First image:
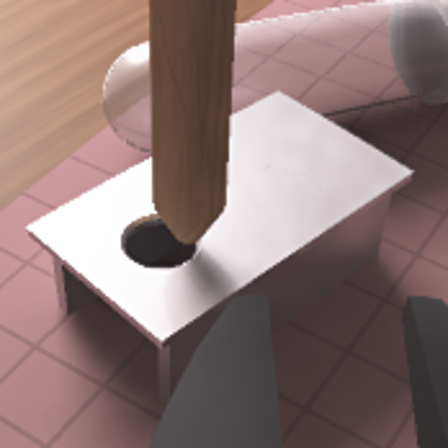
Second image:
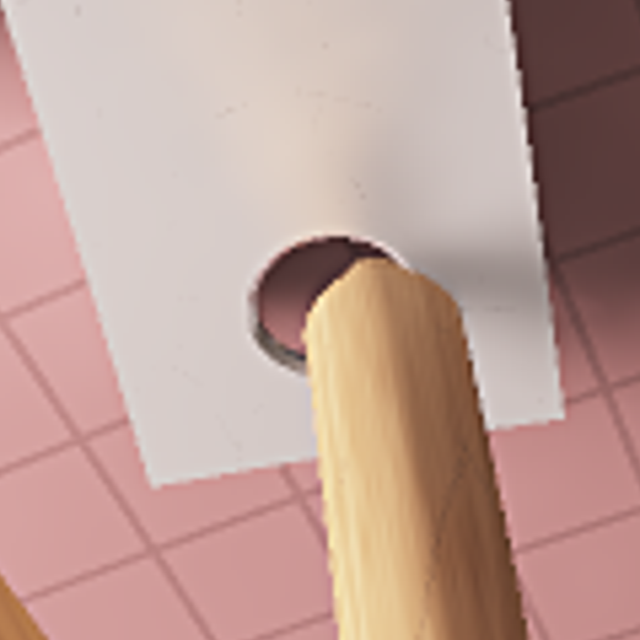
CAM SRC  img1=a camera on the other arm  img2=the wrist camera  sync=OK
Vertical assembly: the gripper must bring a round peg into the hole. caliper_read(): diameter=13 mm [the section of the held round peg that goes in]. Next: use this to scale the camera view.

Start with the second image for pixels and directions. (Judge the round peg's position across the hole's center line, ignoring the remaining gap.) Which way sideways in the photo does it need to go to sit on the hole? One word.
left
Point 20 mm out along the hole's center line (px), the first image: x=159, y=154
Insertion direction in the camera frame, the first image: [0.00, 0.63, 0.78]
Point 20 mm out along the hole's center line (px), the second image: x=354, y=448
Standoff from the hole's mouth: 0.2 cm
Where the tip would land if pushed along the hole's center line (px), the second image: x=373, y=268
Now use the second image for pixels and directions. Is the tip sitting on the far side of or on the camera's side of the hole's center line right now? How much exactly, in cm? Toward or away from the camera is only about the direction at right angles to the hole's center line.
Camera's side, 0.4 cm
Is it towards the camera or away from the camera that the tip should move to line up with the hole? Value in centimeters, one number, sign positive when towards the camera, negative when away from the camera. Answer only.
-0.4
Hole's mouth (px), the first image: x=160, y=240
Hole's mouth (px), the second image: x=335, y=308
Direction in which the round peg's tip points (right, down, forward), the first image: [0.00, 0.63, 0.78]
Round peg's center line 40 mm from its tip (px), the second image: x=427, y=594
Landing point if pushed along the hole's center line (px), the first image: x=188, y=242
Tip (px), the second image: x=375, y=282
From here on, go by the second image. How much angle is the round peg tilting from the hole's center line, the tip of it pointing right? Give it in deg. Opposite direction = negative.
0
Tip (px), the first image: x=188, y=234
